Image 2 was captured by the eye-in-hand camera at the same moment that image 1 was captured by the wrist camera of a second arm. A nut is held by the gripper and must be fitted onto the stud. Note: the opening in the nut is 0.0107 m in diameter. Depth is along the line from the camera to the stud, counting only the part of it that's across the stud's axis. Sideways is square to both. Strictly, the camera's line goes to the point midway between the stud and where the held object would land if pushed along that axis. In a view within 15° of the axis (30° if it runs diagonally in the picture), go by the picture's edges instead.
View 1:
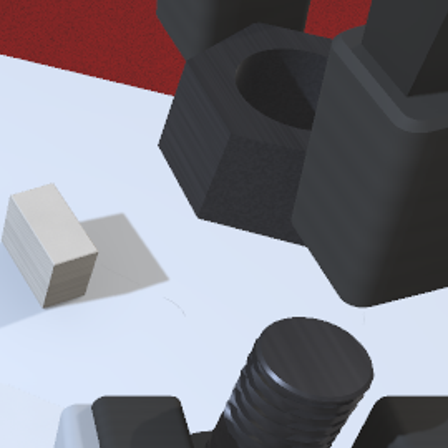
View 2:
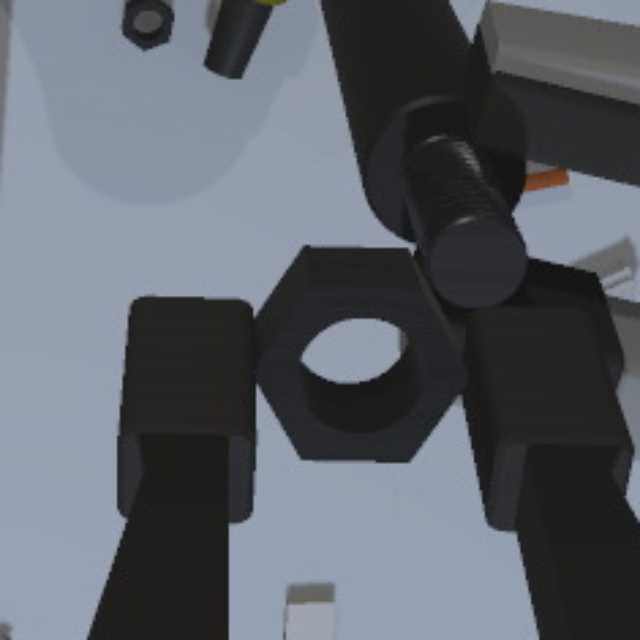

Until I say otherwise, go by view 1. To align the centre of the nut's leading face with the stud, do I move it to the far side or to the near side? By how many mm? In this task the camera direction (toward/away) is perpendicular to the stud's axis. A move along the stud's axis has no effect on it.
near side, 8.2 mm
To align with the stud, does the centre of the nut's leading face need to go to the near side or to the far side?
near side
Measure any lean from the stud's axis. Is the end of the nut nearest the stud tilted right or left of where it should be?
left
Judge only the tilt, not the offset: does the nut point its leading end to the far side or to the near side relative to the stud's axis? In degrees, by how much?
0 deg
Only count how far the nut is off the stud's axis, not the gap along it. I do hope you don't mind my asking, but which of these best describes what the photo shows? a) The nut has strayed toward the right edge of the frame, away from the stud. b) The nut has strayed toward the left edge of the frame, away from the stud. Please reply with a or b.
b
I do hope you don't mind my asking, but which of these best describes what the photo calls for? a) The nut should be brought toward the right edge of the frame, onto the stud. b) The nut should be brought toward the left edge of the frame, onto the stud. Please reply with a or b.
a
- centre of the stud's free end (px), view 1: x=315, y=355
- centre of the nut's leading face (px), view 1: x=264, y=175
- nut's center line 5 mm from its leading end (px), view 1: x=287, y=126
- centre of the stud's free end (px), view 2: x=477, y=263
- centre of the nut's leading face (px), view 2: x=350, y=328
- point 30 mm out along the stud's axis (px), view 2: x=543, y=441
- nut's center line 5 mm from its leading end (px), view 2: x=356, y=356
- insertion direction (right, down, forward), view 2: [0.00, -0.26, 0.97]
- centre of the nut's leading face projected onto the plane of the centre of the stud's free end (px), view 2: x=342, y=281
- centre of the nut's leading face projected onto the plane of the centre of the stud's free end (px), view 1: x=231, y=256
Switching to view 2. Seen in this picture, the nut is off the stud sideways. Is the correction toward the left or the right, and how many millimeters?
Toward the right, 12.8 mm
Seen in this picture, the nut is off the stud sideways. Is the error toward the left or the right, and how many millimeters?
Toward the left, 12.8 mm
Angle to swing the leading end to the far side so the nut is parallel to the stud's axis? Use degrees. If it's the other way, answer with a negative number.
-1
